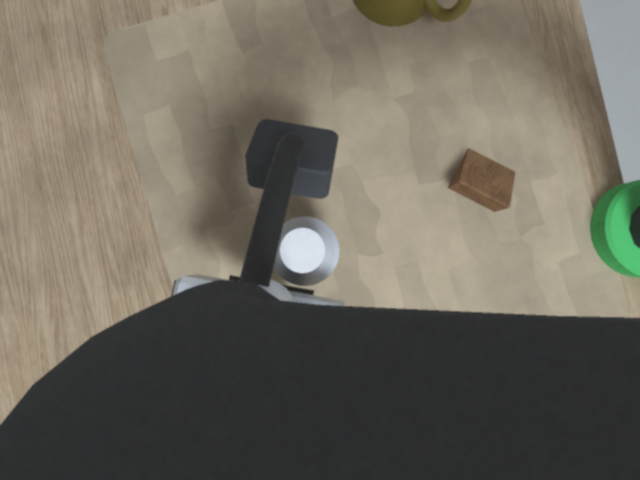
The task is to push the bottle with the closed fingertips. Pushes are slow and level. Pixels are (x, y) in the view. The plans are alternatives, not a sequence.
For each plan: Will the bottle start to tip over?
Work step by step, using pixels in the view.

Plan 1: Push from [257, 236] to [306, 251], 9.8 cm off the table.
Center of mass: [306, 251]
The push is 9.8 cm up, and the edge of the base is 2.5 cm past the center of mass.
Tipping takes table friction over about 0.3, and most tables have more.
Answer: Yes

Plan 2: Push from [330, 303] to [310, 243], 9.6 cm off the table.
Center of mass: [306, 251]
The push is 9.6 cm up, and the edge of the base is 2.5 cm past the center of mass.
Tipping takes table friction over about 0.3, and most tables have more.
Answer: Yes
